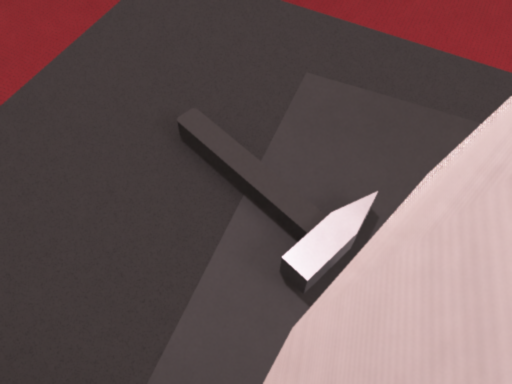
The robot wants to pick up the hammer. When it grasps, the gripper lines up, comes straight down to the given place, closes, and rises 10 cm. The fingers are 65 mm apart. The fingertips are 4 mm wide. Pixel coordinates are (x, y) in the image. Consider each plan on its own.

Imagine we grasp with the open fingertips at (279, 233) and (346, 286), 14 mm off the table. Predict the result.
It's held firmly, and lifts cleanly.

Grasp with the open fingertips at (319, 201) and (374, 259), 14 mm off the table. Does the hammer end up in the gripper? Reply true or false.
true

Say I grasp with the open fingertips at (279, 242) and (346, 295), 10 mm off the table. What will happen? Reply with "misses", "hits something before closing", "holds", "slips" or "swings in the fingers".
holds

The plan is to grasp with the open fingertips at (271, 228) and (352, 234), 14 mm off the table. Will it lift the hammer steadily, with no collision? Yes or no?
No

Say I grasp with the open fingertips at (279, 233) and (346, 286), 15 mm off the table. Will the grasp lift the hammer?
Yes
